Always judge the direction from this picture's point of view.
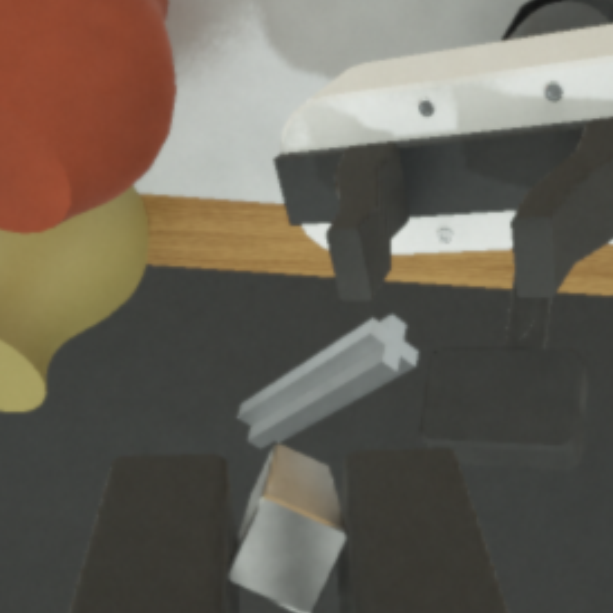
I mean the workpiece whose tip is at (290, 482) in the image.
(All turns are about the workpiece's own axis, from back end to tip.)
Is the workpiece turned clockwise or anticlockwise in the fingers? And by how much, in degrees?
clockwise, 26°
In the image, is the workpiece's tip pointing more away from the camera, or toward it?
away
